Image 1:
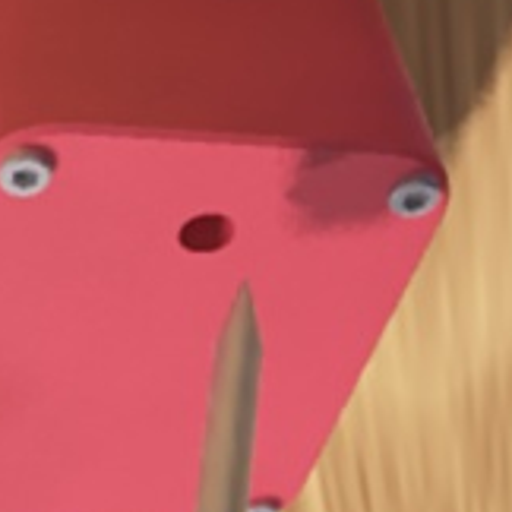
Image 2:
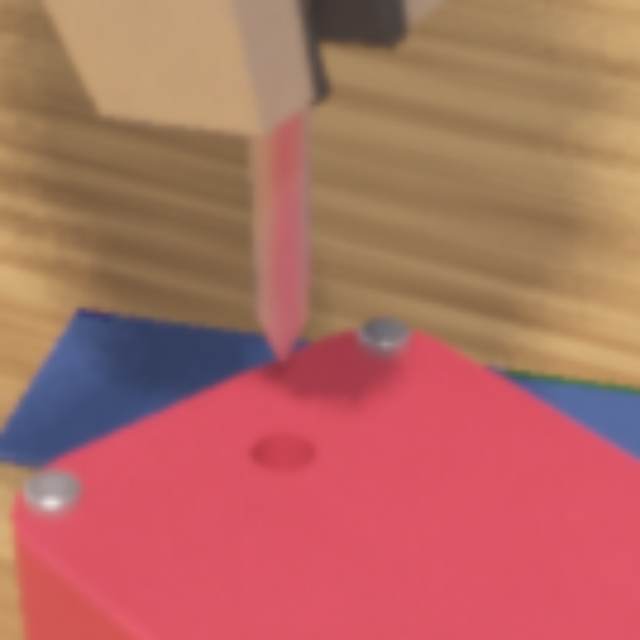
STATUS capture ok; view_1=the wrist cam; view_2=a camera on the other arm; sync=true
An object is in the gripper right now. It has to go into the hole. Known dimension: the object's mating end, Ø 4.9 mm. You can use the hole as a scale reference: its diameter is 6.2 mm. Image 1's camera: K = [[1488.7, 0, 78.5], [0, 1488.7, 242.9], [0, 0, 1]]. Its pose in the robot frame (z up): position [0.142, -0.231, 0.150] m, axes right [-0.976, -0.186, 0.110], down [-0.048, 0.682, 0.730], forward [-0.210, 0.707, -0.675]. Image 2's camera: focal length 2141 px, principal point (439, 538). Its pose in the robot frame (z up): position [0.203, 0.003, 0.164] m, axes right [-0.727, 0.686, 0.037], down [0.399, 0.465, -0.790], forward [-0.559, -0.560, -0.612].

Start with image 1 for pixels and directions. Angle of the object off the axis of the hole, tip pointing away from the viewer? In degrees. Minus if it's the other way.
-8.7
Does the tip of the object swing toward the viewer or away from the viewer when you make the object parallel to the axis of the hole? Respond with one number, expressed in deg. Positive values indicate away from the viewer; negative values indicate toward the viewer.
8.7
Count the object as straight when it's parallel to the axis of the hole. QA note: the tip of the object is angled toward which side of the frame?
Right
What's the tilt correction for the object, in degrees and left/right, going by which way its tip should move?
17.0° left
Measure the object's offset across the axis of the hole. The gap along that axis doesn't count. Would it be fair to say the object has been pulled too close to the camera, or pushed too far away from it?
pulled
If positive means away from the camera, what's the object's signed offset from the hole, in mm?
-1.4 mm
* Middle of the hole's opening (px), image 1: (206, 233)
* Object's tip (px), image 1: (245, 280)
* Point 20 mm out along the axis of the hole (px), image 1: (242, 385)
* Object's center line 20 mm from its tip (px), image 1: (226, 466)
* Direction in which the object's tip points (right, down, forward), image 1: [0.15, -0.85, 0.50]
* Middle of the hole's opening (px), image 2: (283, 452)
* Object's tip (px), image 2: (282, 358)
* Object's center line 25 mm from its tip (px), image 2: (280, 172)
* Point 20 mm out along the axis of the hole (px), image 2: (282, 268)
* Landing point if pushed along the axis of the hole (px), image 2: (283, 433)
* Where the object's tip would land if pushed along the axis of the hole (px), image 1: (230, 218)
